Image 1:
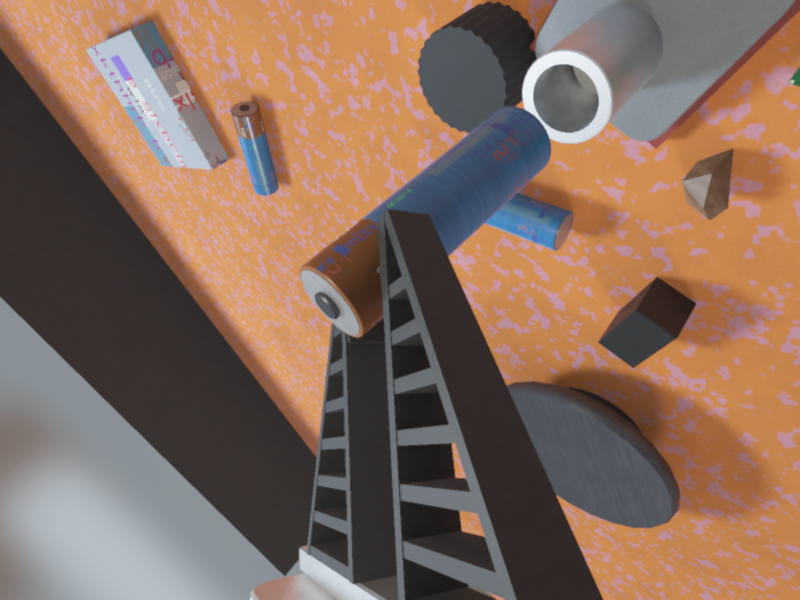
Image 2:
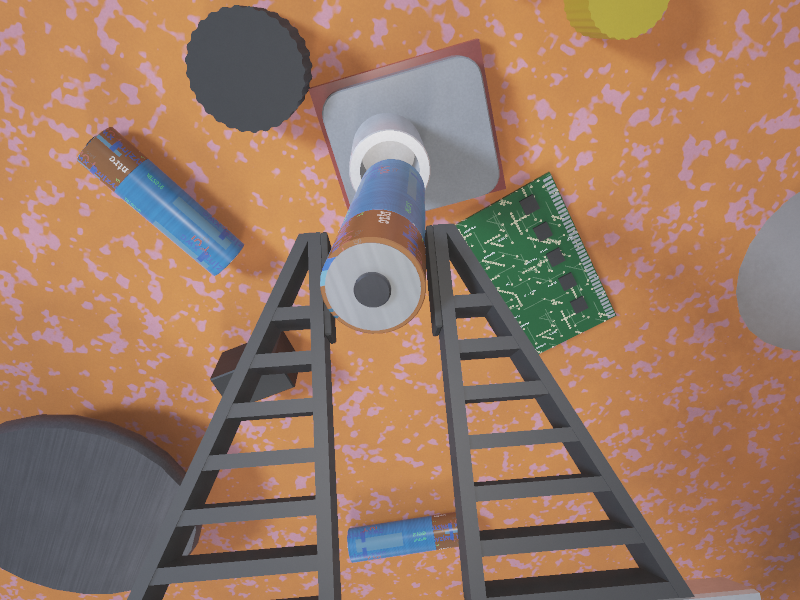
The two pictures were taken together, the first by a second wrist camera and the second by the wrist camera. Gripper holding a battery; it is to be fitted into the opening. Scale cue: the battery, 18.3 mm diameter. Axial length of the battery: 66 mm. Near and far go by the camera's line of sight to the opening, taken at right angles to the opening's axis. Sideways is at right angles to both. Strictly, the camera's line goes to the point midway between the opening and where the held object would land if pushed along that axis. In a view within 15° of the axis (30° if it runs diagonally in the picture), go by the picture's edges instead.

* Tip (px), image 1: (519, 140)
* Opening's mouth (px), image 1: (564, 99)
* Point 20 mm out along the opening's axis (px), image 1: (527, 134)
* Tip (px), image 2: (392, 191)
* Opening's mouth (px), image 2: (389, 171)
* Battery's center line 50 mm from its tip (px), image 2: (379, 256)
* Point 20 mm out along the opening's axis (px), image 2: (391, 188)
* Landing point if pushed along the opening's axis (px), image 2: (389, 171)
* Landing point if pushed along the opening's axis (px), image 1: (564, 99)
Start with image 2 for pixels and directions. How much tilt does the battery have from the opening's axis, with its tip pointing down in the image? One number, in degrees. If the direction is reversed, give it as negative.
1.4
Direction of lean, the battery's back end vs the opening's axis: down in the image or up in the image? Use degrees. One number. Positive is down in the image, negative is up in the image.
-1.4
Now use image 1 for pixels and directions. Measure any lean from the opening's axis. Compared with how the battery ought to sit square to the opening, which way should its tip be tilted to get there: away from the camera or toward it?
Away from the camera
